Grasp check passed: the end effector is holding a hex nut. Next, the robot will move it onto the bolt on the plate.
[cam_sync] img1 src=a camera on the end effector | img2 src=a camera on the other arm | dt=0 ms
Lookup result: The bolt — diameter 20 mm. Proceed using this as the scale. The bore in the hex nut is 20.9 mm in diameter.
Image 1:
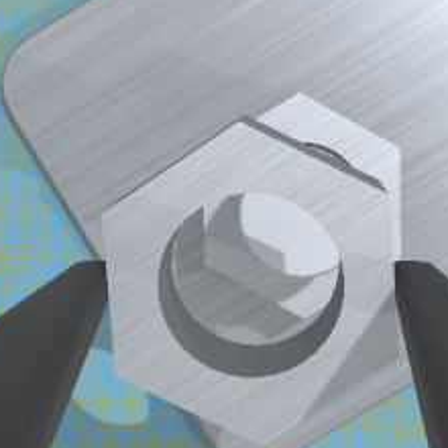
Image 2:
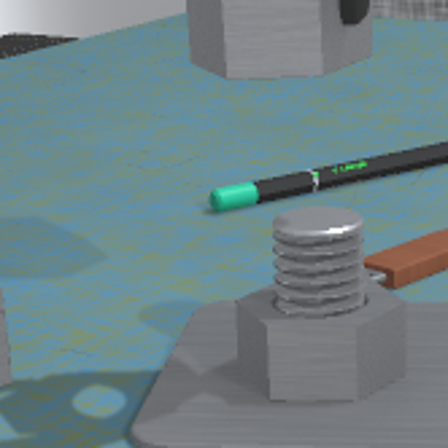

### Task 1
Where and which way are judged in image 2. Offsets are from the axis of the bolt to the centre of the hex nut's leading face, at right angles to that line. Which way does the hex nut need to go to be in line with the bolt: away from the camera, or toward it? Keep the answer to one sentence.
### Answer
It needs to go toward the camera.
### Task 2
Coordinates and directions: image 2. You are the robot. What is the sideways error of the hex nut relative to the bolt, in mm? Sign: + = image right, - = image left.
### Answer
-7 mm
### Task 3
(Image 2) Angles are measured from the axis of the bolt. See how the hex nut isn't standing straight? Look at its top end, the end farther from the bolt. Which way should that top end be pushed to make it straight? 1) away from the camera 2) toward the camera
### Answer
1
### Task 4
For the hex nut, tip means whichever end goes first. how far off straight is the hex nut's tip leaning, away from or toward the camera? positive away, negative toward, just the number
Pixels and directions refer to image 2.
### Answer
+2°
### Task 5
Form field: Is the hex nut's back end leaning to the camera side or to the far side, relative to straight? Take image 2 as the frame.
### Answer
The back end leans 2° to the camera side.
